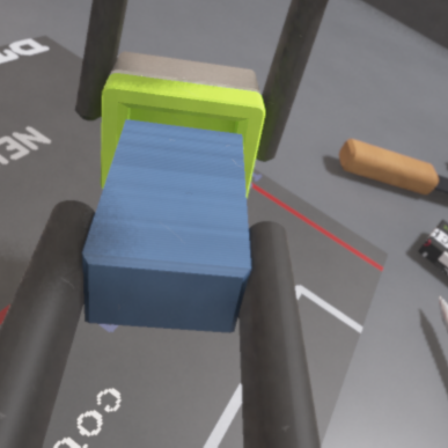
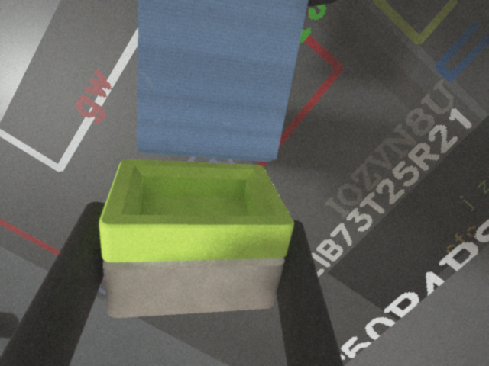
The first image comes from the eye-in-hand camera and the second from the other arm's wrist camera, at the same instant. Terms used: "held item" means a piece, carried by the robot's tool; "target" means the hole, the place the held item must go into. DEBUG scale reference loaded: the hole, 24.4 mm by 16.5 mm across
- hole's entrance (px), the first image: [180, 151]
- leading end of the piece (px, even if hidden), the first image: [181, 154]
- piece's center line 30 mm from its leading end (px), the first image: [168, 268]
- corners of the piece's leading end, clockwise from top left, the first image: [131, 121], [236, 135], [227, 184], [129, 173]
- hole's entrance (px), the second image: [199, 188]
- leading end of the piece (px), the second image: [205, 145]
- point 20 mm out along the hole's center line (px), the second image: [207, 92]
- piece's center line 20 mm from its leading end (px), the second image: [218, 19]
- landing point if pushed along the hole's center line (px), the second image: [200, 203]
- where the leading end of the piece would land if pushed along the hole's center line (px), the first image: [183, 126]
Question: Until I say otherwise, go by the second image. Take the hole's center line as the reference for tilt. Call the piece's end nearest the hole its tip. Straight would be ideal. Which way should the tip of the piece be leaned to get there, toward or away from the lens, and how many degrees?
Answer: Away from the lens, 3.7°
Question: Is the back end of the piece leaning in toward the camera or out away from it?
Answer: away
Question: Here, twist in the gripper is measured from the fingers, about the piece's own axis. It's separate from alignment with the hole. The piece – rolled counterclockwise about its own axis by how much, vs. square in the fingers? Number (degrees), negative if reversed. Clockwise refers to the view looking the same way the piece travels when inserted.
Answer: 0.1
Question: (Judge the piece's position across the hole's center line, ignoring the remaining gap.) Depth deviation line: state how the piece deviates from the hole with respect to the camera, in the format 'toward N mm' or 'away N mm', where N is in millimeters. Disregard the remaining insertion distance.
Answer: toward 6.2 mm
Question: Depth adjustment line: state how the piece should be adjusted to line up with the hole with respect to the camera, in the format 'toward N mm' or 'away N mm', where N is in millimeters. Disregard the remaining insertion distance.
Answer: away 6.2 mm
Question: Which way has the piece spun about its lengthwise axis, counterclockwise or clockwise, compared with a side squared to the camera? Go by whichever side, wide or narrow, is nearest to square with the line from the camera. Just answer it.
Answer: counterclockwise
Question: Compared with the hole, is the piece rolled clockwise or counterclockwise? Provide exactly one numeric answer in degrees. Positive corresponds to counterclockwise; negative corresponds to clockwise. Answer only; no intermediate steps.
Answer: 0.2
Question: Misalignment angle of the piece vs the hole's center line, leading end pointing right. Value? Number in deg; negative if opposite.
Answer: -0.9
